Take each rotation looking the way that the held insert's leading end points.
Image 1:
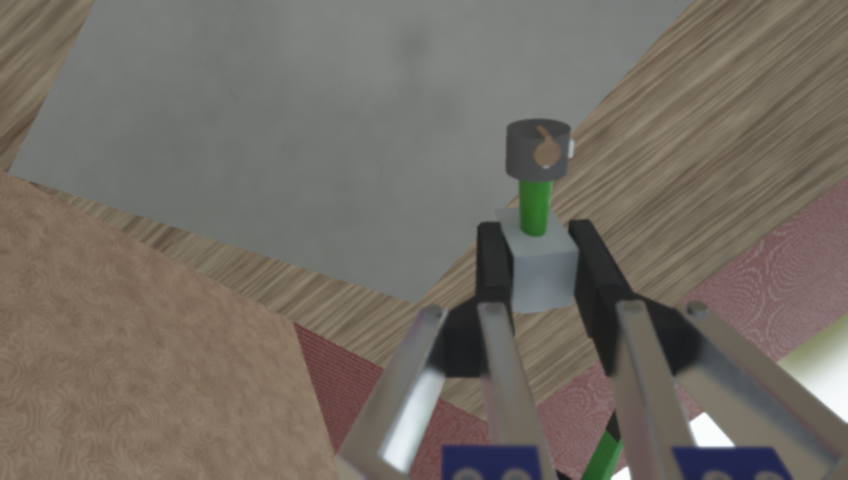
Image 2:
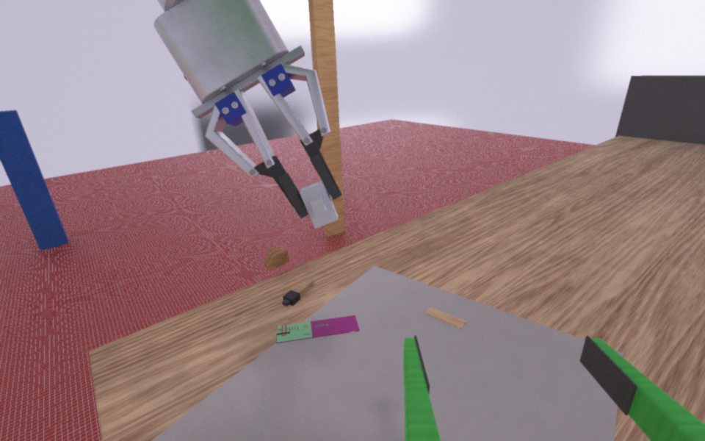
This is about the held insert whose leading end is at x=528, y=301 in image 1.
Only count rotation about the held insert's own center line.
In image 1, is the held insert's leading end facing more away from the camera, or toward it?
Away

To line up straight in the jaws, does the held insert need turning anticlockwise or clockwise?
Clockwise
